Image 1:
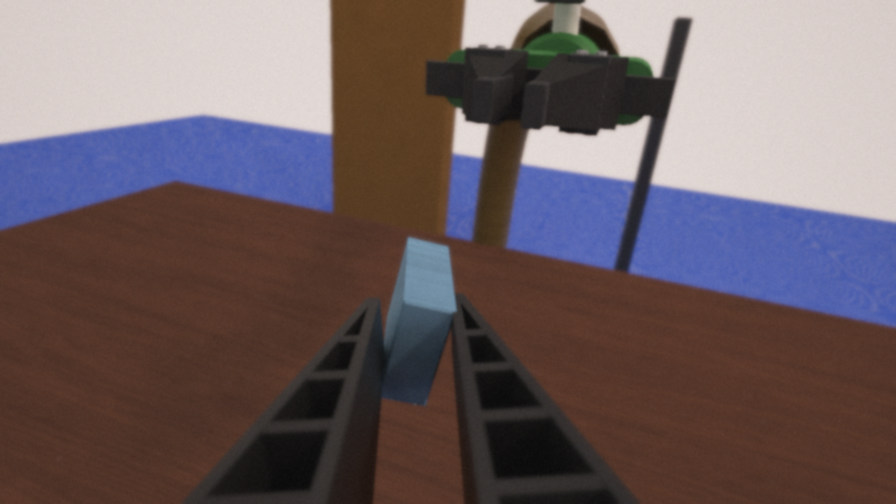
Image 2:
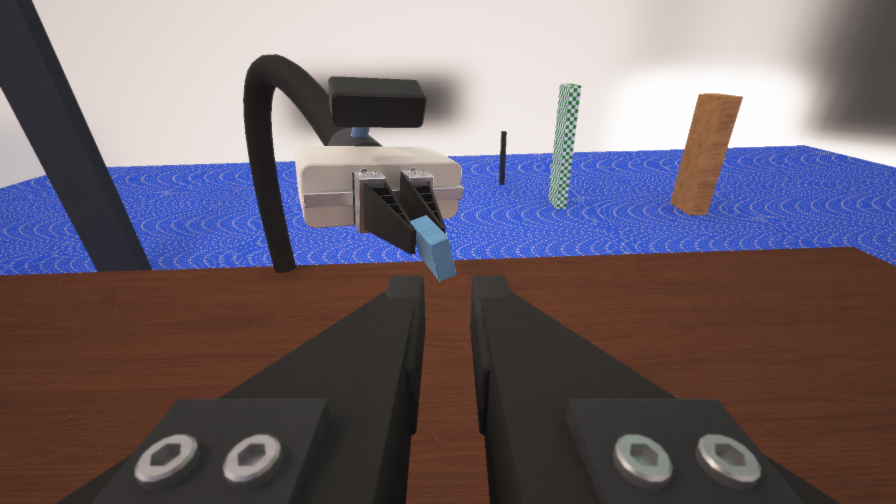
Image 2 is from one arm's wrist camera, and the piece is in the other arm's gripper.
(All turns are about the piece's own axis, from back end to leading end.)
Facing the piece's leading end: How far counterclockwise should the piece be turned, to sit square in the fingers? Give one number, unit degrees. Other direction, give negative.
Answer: -17
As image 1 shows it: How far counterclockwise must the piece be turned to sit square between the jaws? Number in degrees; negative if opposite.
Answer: 17
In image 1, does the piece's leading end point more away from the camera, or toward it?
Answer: Away
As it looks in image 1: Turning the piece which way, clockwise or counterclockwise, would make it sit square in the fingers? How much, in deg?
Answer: Counterclockwise, 17°
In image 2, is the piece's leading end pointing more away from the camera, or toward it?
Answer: Toward
